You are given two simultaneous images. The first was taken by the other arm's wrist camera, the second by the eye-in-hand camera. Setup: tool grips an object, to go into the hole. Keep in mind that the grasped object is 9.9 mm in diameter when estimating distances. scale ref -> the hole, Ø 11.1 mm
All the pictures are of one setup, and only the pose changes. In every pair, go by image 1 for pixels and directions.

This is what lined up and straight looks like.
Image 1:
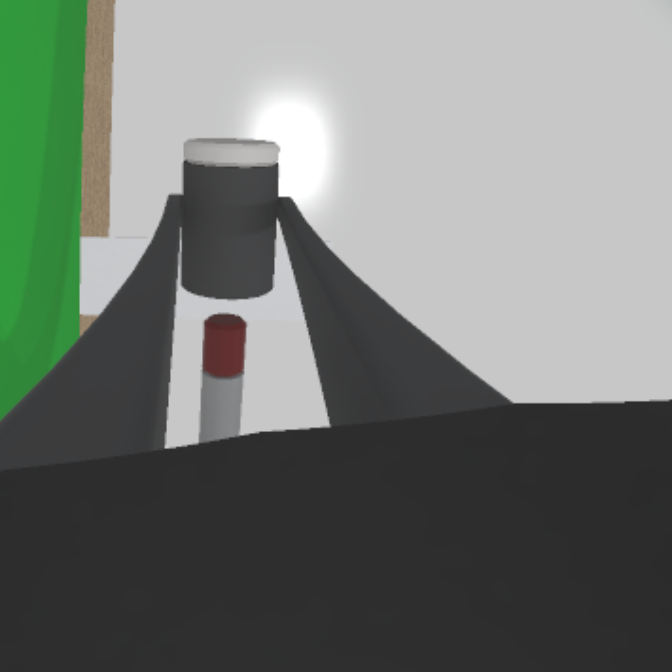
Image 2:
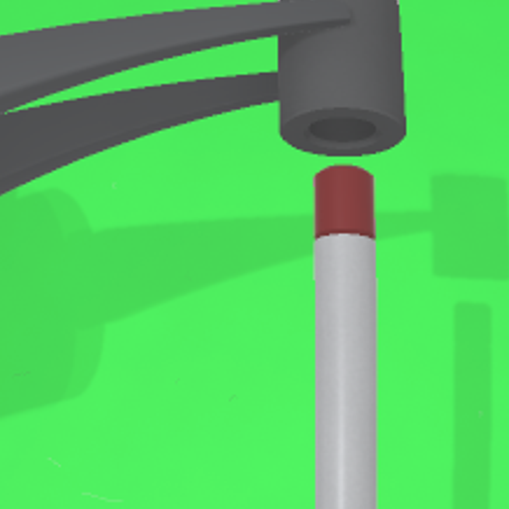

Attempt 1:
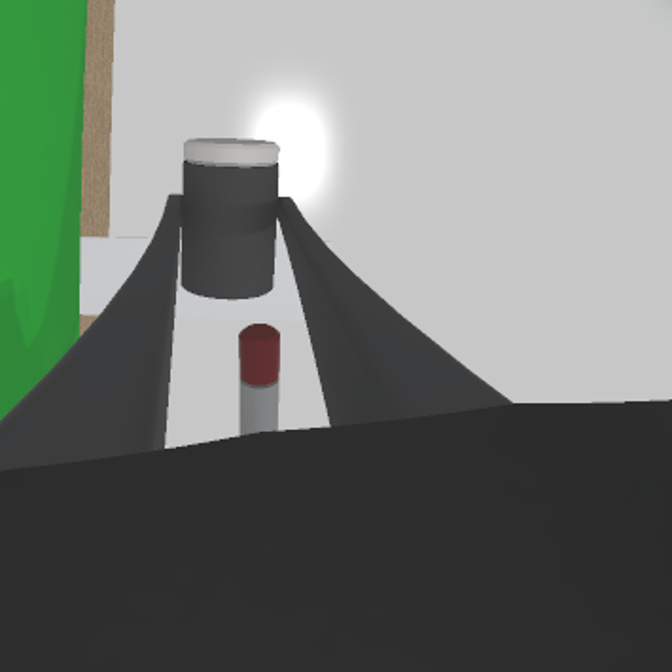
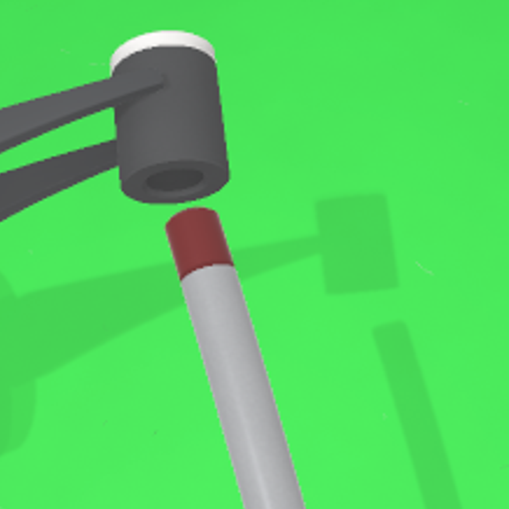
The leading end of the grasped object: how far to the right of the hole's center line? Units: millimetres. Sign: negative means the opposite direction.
8
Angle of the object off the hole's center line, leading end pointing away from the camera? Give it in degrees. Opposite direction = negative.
-10
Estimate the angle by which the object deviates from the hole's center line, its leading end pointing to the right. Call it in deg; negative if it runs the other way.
-3
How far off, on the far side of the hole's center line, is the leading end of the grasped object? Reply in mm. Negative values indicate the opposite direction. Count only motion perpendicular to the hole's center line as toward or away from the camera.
4
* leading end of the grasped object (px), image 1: [259, 331]
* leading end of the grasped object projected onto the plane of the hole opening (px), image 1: [262, 283]

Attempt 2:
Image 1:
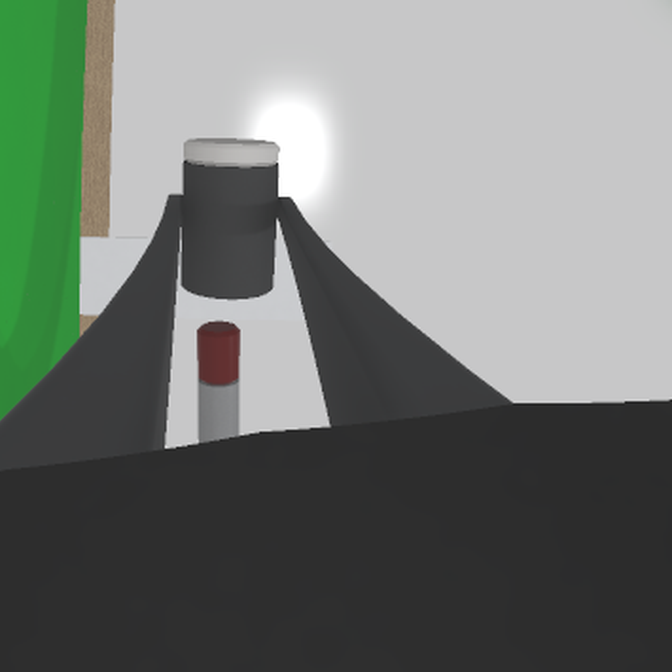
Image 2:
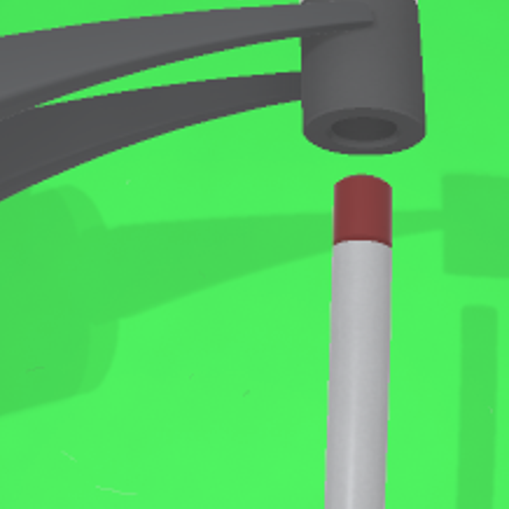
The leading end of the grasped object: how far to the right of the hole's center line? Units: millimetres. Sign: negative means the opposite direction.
-2
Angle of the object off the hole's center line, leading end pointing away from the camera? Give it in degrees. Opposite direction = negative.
2
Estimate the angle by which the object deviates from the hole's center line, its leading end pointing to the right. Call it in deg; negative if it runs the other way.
-3
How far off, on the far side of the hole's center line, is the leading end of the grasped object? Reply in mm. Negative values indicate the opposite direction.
0
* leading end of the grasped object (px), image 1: [218, 326]
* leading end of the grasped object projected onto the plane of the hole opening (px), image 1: [220, 286]

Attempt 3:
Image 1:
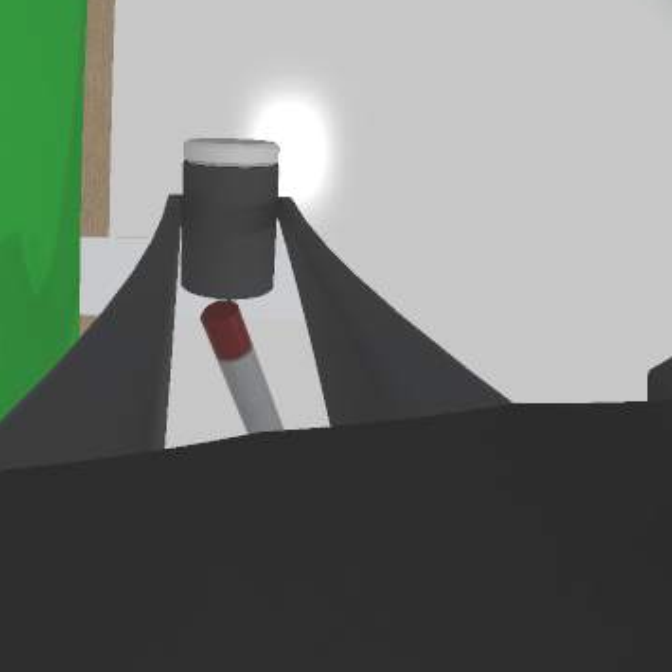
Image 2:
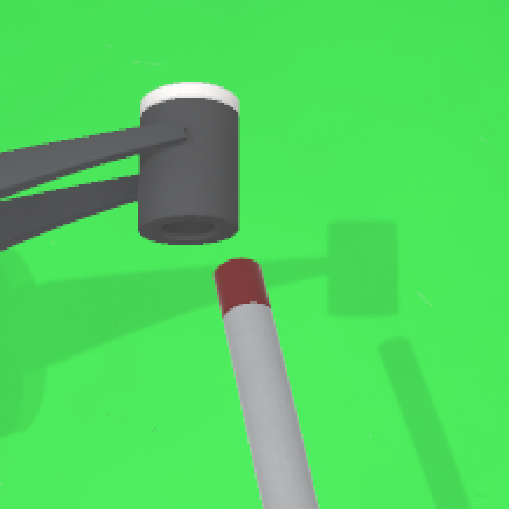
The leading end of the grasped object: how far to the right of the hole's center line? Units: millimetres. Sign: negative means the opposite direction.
-2
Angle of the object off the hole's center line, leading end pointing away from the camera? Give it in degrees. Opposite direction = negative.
-13
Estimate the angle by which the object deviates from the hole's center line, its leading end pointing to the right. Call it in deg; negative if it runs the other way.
-20
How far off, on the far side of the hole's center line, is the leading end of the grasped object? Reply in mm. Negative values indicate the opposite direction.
10
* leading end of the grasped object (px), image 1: [217, 308]
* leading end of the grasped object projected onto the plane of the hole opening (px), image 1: [219, 274]

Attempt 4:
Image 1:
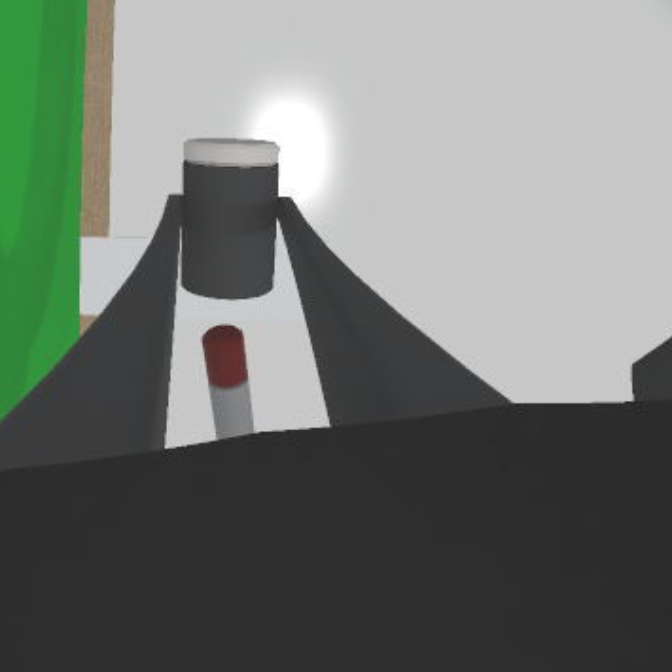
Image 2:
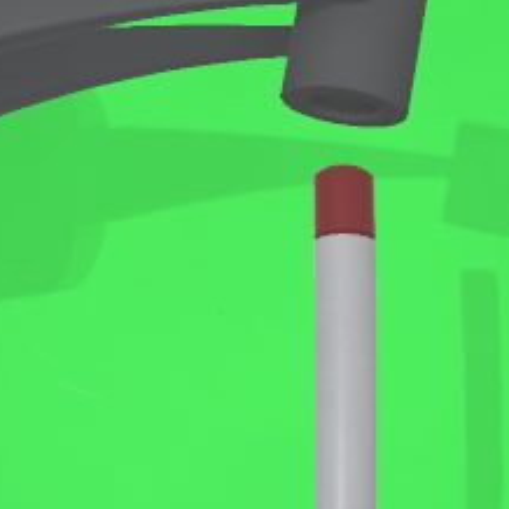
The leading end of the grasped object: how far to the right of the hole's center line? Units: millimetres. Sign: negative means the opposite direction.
-1
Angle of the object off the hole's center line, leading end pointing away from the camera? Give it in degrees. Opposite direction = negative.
-10
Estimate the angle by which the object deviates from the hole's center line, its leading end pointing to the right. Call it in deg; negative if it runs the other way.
-9
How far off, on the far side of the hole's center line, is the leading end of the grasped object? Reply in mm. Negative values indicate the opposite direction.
2
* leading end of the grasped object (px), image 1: [221, 332]
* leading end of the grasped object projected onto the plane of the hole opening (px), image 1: [224, 283]
